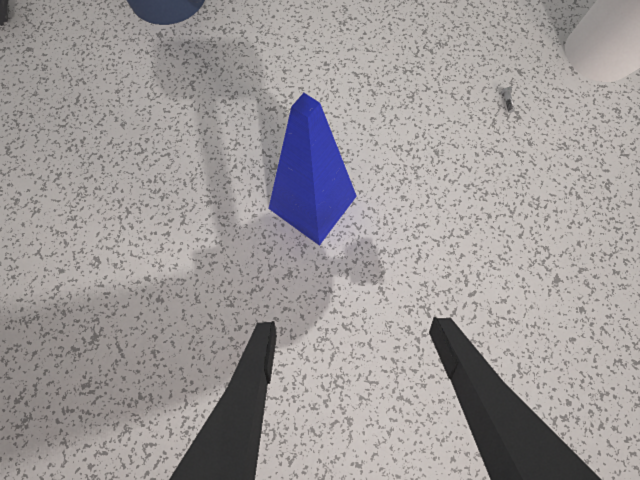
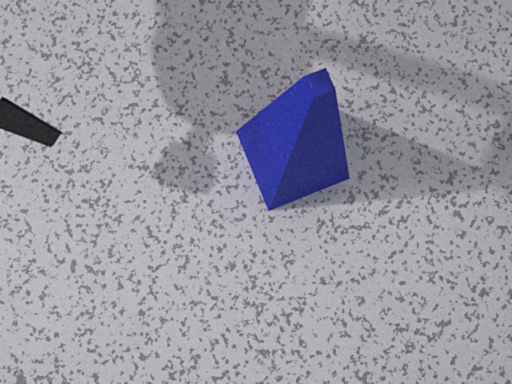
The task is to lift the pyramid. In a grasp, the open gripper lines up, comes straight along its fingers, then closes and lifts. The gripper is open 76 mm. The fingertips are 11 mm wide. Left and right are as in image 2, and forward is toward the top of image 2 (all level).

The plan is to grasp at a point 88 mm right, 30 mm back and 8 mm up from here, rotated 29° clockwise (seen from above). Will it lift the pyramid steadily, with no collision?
Yes.
